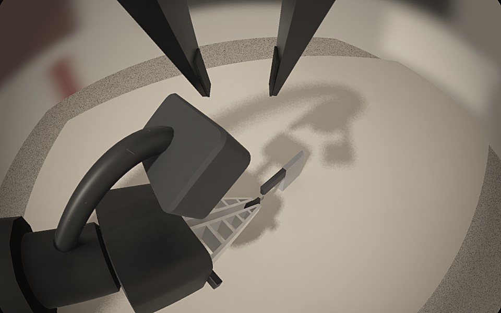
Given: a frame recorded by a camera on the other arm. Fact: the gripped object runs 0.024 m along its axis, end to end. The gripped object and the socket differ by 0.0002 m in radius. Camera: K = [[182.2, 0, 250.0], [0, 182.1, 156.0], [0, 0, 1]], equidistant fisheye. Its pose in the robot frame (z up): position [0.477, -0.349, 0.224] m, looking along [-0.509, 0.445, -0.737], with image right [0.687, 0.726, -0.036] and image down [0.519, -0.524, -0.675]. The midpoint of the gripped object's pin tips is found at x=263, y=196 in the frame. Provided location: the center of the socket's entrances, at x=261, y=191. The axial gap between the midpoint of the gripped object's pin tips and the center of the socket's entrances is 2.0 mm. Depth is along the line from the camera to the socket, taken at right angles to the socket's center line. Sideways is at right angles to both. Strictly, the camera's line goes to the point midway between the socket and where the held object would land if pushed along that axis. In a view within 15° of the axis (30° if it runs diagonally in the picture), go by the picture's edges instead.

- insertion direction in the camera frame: [0.73, -0.52, 0.45]
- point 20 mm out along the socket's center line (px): x=249, y=202
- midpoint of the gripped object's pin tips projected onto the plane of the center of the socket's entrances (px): x=265, y=195
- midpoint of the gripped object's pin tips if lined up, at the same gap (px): x=260, y=192
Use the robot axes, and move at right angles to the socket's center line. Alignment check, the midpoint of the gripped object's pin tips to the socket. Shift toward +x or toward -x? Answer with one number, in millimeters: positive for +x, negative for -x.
-5.3
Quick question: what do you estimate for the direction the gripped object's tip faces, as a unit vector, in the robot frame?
[0.05, 1.00, -0.03]
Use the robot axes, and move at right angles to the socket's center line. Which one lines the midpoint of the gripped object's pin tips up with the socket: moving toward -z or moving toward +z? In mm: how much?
Hard to tell from this view: somewhere between 2.0 mm -z and 8.0 mm +z. I'd look again from closer, or from another side.
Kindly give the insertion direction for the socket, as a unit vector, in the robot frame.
[0.00, 1.00, 0.00]
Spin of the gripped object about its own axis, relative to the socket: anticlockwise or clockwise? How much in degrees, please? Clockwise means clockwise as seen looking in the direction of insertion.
Hard to tell from this view: somewhere between 25.0° clockwise and 40.0° anticlockwise. A closer look or another angle would help.
